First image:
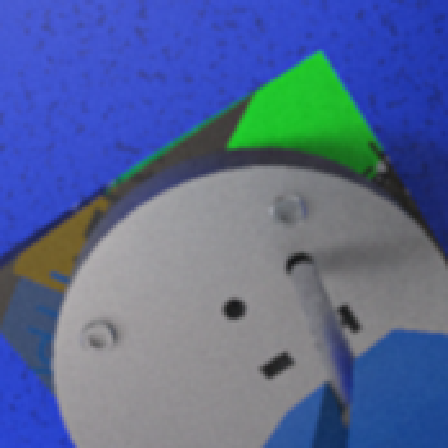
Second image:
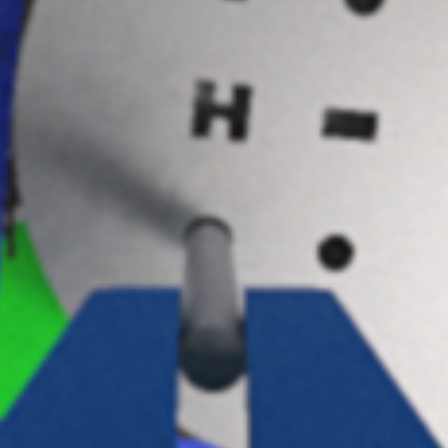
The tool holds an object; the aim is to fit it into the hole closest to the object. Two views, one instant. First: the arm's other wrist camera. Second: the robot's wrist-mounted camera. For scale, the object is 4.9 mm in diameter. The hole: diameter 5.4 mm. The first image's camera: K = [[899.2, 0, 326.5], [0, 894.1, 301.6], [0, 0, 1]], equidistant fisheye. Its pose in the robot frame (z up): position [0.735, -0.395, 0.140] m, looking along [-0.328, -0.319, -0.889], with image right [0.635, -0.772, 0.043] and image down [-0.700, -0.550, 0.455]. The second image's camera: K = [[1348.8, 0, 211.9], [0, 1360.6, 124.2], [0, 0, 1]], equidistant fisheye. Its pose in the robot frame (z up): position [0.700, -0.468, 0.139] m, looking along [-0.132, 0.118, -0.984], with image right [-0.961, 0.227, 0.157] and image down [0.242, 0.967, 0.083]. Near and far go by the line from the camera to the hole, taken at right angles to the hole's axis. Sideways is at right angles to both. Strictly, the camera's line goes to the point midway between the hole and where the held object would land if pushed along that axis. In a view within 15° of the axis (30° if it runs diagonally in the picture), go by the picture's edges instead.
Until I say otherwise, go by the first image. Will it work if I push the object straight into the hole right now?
Yes. It's lined up and straight, so guide it straight in.
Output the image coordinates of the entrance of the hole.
[300, 266]
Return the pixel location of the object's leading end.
[303, 275]
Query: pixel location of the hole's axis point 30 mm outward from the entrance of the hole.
[330, 335]
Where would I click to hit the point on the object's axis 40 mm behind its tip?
[347, 381]
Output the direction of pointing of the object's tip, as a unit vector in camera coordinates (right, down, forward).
[-0.17, -0.38, 0.91]
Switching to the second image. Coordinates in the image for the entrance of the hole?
[208, 240]
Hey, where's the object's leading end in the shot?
[208, 247]
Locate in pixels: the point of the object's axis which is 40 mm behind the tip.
[212, 330]
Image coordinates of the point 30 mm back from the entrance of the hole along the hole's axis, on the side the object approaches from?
[207, 293]
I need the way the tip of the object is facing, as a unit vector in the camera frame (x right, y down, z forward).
[-0.01, -0.07, 1.00]
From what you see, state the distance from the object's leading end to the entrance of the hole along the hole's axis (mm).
4.6 mm
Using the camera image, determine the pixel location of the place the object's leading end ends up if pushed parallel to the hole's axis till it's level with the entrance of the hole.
[208, 240]
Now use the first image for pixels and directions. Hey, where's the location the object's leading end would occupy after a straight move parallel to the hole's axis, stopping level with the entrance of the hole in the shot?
[299, 266]
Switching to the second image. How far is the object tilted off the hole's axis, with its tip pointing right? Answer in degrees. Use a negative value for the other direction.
0
